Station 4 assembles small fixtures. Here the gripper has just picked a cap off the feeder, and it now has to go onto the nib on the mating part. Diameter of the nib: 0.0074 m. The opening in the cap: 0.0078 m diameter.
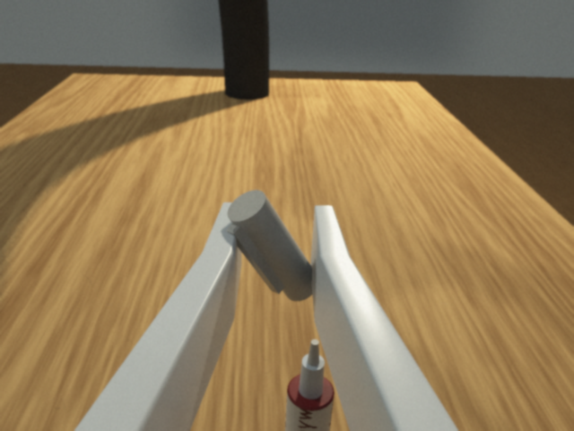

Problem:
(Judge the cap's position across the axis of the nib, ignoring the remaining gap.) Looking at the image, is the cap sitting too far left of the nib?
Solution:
Yes

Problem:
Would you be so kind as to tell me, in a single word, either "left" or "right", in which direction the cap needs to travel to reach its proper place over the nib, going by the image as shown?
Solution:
right

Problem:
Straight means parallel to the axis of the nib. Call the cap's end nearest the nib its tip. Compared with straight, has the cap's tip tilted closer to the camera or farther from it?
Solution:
Farther from the camera.

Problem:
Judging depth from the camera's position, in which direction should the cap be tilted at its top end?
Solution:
Away from the camera's position

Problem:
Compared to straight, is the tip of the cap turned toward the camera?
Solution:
No

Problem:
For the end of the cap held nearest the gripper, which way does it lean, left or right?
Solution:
left

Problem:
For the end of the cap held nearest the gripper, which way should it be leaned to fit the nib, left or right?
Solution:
right
